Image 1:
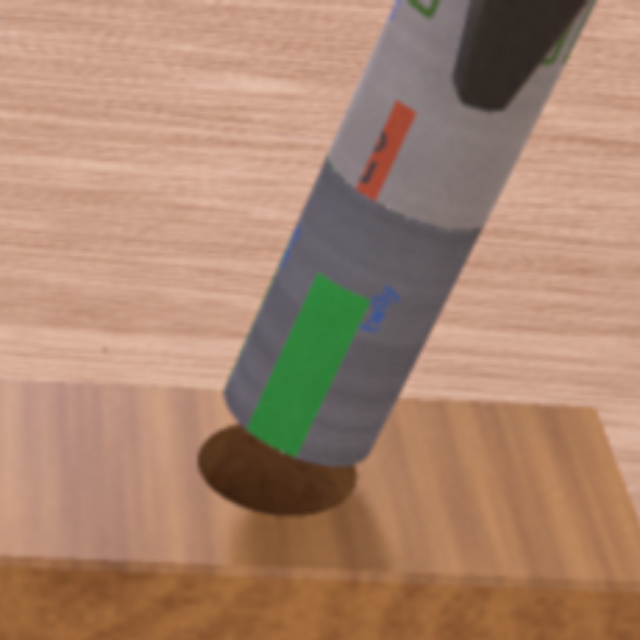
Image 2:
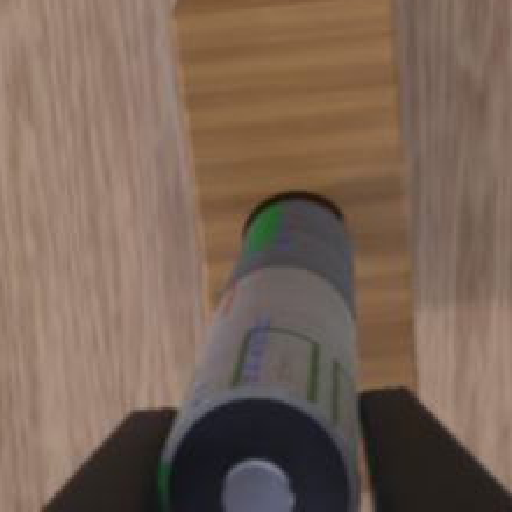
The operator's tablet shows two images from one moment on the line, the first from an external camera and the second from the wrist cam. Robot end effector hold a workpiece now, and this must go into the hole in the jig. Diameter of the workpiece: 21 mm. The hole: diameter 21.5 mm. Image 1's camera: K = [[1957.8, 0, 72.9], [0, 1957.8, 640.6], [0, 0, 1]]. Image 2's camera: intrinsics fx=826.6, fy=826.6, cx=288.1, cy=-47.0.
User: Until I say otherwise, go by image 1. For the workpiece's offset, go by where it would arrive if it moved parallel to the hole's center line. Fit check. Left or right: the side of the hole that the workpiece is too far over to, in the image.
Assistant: Right

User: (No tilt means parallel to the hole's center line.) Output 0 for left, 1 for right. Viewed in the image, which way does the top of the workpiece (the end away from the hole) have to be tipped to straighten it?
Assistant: 0

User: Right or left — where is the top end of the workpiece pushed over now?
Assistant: It is pushed over to the right.

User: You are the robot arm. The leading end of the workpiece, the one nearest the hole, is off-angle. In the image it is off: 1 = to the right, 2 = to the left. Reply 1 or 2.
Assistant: 2

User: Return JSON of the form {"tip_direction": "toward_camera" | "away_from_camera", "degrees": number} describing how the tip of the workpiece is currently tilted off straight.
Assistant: {"tip_direction": "toward_camera", "degrees": 7.3}

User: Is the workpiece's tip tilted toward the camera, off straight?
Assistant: Yes.

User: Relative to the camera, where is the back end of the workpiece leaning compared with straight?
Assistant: Away from the camera
